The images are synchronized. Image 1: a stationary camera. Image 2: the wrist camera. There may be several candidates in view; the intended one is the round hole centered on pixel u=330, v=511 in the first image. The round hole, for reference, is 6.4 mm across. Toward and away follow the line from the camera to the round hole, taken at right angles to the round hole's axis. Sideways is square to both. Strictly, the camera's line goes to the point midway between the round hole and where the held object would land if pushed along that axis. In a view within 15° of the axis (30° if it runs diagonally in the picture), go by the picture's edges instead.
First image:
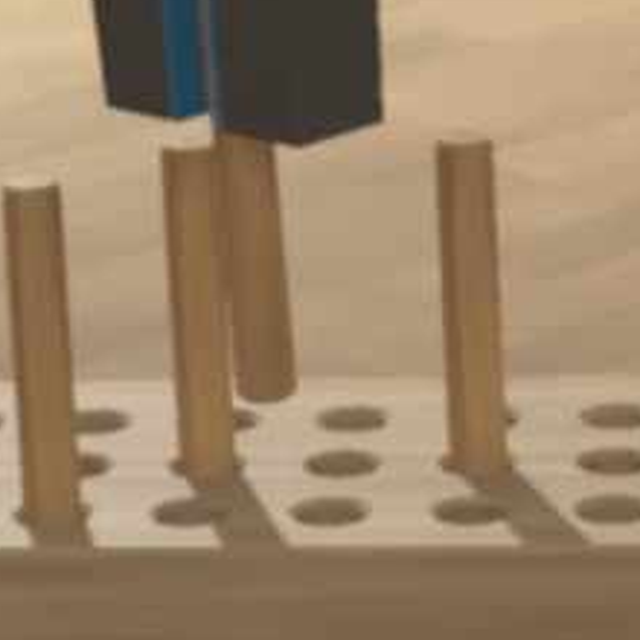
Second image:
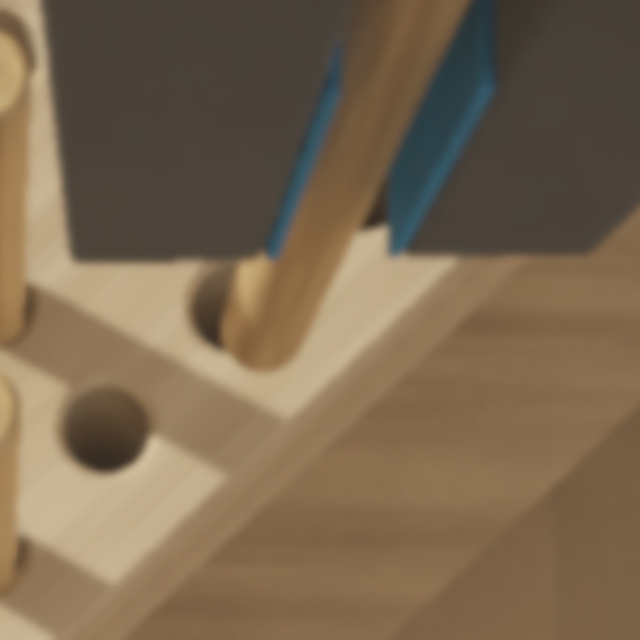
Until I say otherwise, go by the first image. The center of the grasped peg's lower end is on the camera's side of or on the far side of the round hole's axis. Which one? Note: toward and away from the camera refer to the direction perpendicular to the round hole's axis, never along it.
Camera's side
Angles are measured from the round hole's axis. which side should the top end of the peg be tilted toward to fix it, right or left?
right
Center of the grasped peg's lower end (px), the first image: (267, 396)
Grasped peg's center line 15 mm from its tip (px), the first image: (251, 231)
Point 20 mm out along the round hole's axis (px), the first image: (318, 295)
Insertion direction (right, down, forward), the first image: [0.06, 0.99, 0.15]
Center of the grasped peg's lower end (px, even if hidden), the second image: (262, 333)
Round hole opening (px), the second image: (236, 305)
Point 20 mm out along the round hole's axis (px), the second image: (282, 176)
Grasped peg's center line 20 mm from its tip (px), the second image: (314, 205)
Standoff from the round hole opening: 12 mm
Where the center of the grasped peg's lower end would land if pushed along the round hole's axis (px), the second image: (236, 397)
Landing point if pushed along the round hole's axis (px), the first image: (275, 531)
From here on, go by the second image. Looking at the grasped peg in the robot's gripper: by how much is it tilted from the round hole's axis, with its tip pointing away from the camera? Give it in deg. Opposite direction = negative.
2
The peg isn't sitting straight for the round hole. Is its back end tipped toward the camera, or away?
Toward
